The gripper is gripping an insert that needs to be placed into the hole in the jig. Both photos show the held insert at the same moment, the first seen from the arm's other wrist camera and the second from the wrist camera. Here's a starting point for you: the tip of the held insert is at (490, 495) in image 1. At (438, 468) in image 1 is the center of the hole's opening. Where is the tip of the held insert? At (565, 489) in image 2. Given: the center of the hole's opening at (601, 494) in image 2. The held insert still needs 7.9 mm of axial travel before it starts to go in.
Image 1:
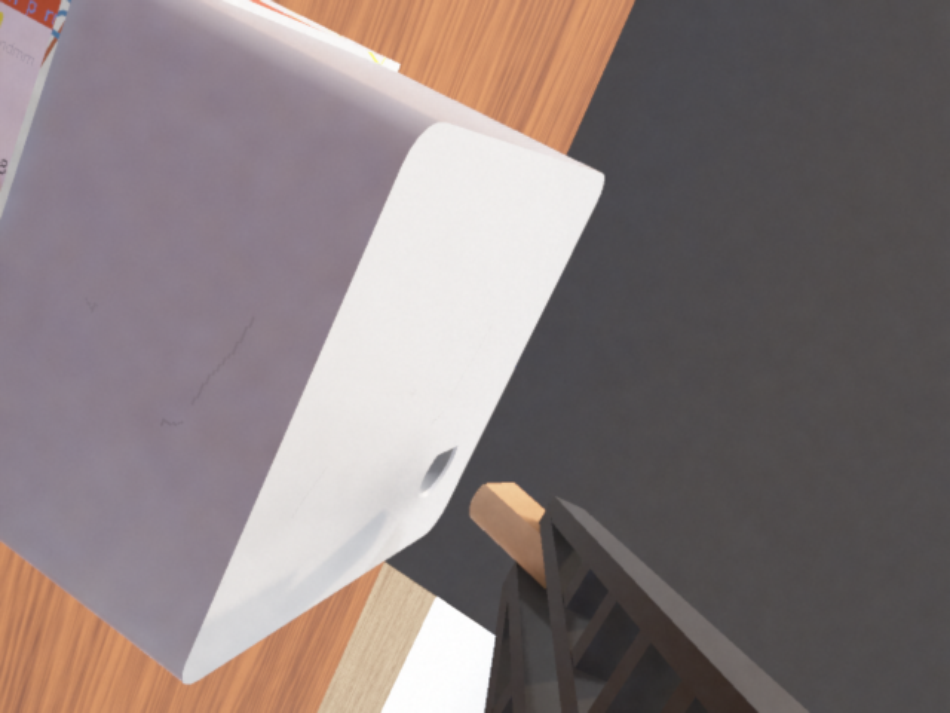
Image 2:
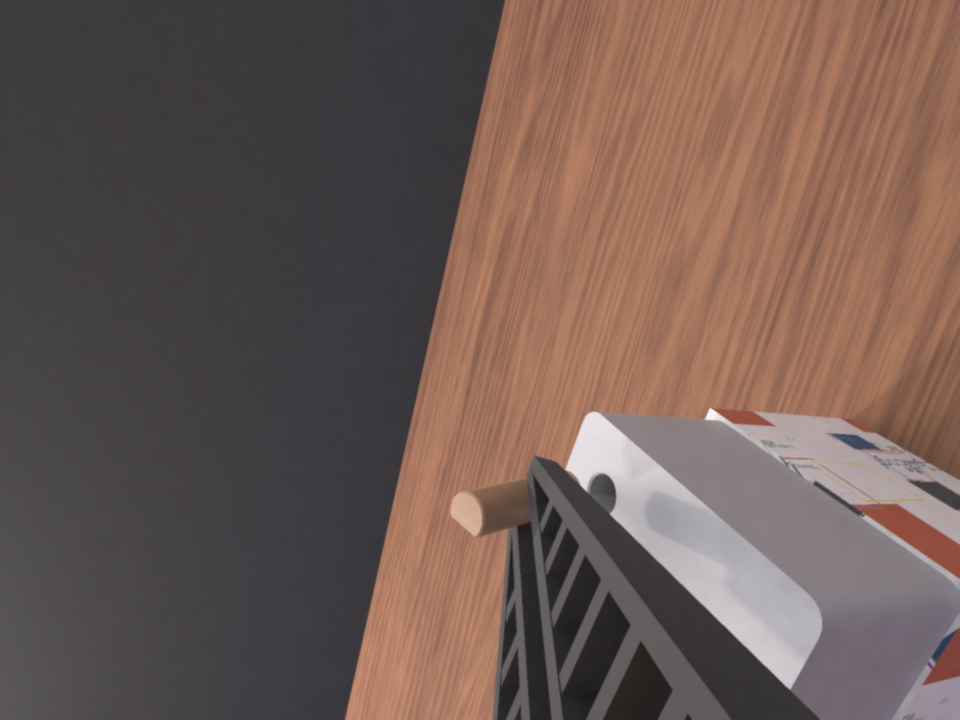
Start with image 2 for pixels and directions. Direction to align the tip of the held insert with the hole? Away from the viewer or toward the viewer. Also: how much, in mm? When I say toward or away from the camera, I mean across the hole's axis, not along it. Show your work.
Image 2: tip at (565, 489), hole at (601, 494)
Image 1: tip at (490, 495), hole at (438, 468)
Let g be the gap along the axis, d the offset away from image 2's camera, and s the offset downward in image 2
s ≈ -1.0 mm
In image 2 it looks 7.0 mm out along the axis: 0.77 g + 0.63 d = 7.0
In image 1 it looks -0.6 mm across the axis (down is positive): -0.83 d - 0.55 s = -0.6
Solving: g = 8.0 mm, d = 1.4 mm
=> toward, 1.4 mm
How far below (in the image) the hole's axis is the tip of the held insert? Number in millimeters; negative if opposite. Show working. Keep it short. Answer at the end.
Tip at (565, 489), hole at (601, 494)
Gap along the axis ≈ 7.9 mm
Pushed straight in, it lands at (596, 489)
Its miss has a component of 4.9 px toward the top of the picture
Scale that way ≈ 4.89 px/mm
Offset = 4.9 / 4.89 = 1.0 mm
=> -1.0
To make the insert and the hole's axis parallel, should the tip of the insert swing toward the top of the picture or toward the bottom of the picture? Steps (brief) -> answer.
Tip at (565, 489)
20 mm back along its center line: (501, 506)
If it were straight, that would be at (480, 490)
The difference has a component of 16.4 px toward the bottom of the picture
At about 5.49 px/mm, that's 16.4 / 5.49 = 3.0 mm
Its back end leans asin(3.0 / 20) = 9° that way, so its tip points toward the top of the picture
=> down
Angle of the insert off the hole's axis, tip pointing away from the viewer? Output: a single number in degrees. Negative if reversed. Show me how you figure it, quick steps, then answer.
If it were straight, the insert would be seen about 54° from end-on
It's seen about 37° from end-on
Its back end leans 54 - 37 = 17° toward the viewer, so its tip points away from the viewer
=> 17
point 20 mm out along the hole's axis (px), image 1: (561, 545)
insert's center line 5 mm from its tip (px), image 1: (514, 517)
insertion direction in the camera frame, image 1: [-0.83, -0.48, 0.28]
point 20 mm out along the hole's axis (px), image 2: (519, 495)
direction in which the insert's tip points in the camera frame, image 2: [0.68, -0.01, 0.73]
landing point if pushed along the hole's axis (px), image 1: (443, 466)
